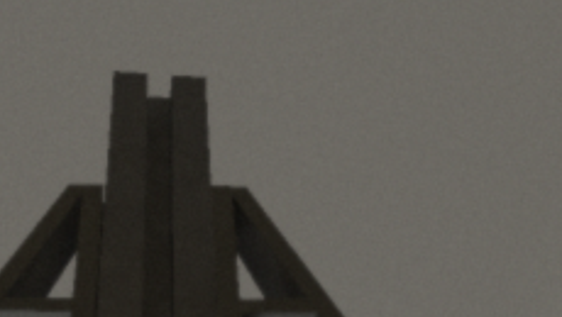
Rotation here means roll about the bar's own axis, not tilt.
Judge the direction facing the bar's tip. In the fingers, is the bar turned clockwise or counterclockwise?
counterclockwise

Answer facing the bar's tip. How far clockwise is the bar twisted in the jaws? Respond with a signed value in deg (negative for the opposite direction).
-4

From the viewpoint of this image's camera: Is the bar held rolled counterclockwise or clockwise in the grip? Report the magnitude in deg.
clockwise, 4°

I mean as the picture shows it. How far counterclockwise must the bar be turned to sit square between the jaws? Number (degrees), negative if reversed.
4
